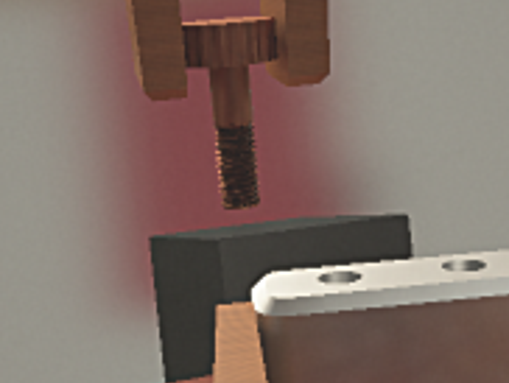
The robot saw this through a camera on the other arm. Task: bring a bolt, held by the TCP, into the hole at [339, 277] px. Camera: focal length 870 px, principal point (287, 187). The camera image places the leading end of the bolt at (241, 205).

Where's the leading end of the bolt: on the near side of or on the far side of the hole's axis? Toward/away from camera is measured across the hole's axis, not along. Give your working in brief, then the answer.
Tip at (241, 205), hole at (339, 277)
Gap along the axis ≈ 14.0 mm
Pushed straight in, it lands at (248, 295)
Its miss has a component of 11.5 px to the near side
Scale that way ≈ 1.89 px/mm
Offset = 11.5 / 1.89 = 6.1 mm
So: Near side
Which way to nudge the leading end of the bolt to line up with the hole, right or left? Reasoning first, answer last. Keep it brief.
Tip at (241, 205), hole at (339, 277)
Gap along the axis ≈ 14.0 mm
Pushed straight in, it lands at (248, 295)
Its miss has a component of 92.1 px left
Scale that way ≈ 6.47 px/mm
Offset = 92.1 / 6.47 = 14.2 mm
So: Right
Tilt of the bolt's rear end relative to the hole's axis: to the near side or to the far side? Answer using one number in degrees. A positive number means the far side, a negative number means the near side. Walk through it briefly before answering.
If it were straight, the bolt would be seen about 79° from end-on
It's seen about 76° from end-on
Its rear end leans 79 - 76 = 3° to the near side, so its tip points to the far side
So: -3
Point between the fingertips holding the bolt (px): (229, 84)
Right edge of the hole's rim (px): (362, 275)
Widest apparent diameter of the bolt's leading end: 39 px
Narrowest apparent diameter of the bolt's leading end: 10 px
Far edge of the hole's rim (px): (338, 271)
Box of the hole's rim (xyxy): [317, 271, 362, 284]
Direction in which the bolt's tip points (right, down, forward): [0.08, 0.97, 0.23]
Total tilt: 3°
